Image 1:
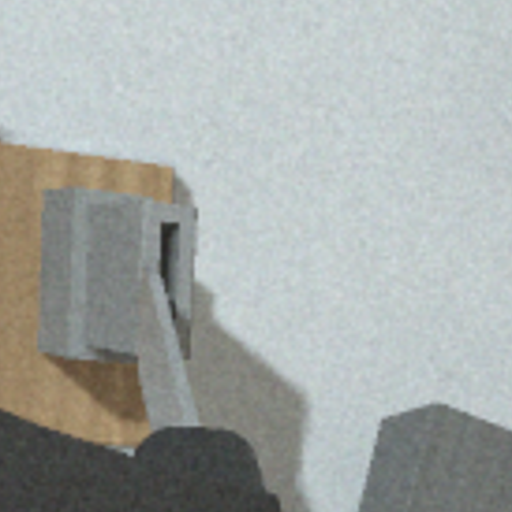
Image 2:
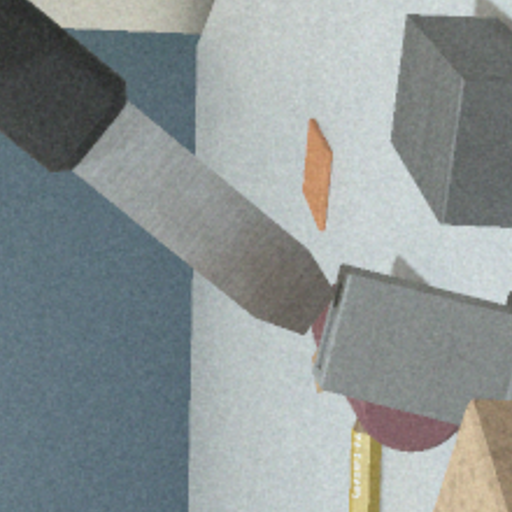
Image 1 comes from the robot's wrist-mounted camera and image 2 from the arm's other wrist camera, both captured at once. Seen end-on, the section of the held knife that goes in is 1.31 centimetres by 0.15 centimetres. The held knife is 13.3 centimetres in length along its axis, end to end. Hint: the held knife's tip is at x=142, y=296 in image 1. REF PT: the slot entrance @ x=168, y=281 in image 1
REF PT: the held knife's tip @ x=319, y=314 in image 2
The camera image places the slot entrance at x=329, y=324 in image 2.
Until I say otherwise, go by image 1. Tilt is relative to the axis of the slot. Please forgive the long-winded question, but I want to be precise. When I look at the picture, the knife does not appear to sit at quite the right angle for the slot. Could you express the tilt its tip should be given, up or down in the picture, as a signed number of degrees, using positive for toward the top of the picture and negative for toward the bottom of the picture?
-25.4°

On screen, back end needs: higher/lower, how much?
Higher, 25.4°

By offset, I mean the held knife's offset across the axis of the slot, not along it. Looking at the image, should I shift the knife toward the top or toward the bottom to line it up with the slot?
Shift it toward the top of the image.

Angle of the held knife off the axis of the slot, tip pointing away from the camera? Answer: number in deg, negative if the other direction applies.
8.1

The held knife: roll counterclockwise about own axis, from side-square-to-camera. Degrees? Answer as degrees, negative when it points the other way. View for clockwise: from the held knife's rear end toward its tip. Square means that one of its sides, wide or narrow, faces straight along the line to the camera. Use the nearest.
-16.9

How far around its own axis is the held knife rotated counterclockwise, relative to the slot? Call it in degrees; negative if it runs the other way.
2.9

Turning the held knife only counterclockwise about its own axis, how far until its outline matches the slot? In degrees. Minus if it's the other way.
-2.9

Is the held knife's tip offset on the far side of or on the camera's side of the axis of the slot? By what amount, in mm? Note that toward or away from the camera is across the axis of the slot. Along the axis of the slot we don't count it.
camera's side, 4.0 mm

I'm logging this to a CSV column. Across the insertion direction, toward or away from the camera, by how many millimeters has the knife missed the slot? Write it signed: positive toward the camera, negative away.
4.0
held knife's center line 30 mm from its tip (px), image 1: x=172, y=421
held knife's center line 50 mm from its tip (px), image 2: x=67, y=108
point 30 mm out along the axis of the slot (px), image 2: x=142, y=277
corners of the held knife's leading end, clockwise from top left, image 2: x=335, y=293, x=336, y=294, x=303, y=335, x=302, y=334
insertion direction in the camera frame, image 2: [0.97, 0.24, -0.02]
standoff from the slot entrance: 3.0 mm
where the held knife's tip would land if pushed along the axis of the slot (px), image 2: x=338, y=319
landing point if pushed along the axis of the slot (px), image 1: x=136, y=295

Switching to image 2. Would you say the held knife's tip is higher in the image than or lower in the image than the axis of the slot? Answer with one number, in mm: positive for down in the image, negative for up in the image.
-1.2

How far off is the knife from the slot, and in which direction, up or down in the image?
1.2 mm up
